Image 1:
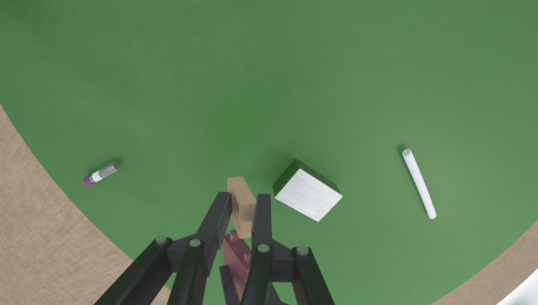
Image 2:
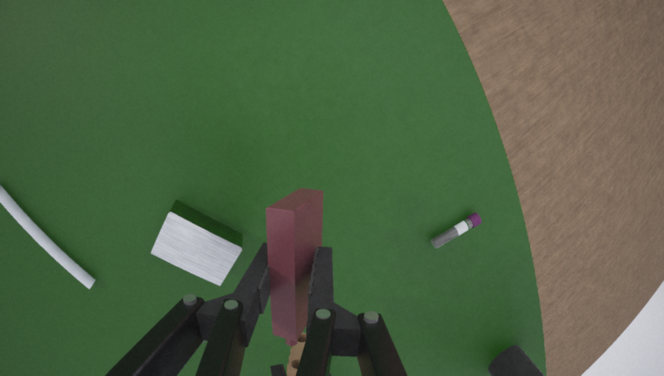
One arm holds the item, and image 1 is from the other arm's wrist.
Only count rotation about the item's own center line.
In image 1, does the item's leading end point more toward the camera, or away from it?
Toward

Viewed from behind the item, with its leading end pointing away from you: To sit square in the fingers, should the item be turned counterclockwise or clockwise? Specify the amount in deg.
Counterclockwise, 15°

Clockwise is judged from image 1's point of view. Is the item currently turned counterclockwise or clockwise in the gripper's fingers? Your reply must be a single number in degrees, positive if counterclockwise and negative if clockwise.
15
